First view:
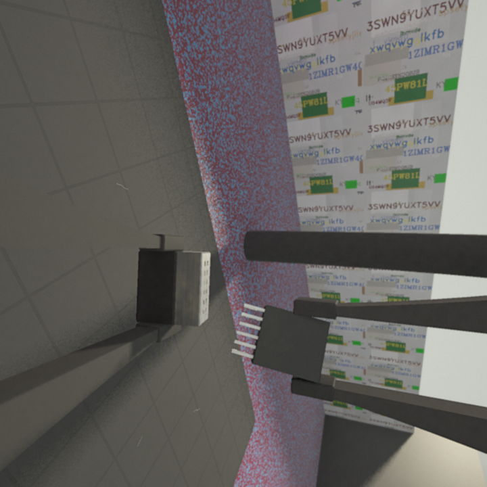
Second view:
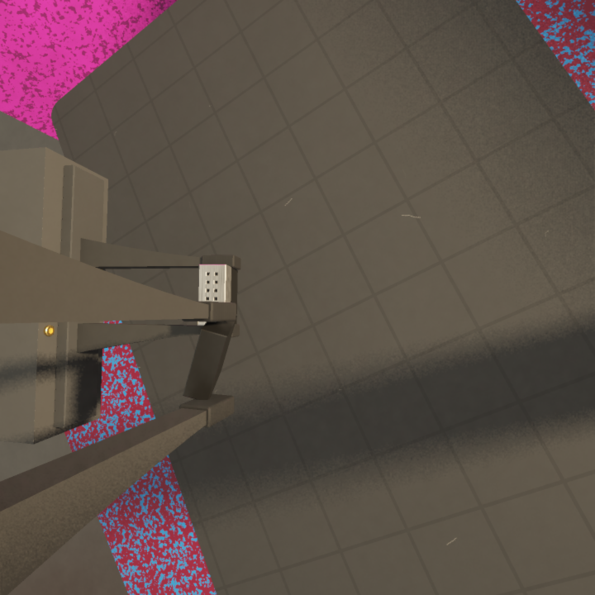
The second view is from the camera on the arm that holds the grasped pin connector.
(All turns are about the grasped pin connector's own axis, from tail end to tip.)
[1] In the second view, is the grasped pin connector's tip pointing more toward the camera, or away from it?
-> Away

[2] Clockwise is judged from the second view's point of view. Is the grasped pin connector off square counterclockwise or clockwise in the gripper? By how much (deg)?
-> 16 deg clockwise

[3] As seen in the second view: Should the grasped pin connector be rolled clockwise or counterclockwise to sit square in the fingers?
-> Counterclockwise

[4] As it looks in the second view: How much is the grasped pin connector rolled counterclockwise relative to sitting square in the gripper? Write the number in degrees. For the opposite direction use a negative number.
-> -16
